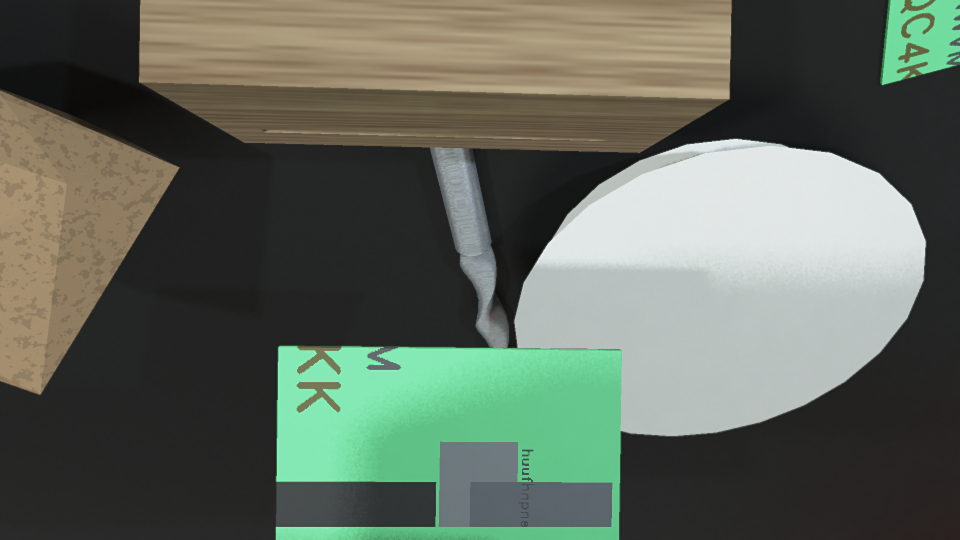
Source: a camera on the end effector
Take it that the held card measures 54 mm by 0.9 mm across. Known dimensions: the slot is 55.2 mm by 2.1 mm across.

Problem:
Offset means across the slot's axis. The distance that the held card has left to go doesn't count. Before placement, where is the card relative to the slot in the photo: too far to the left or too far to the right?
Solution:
It's too far to the right.
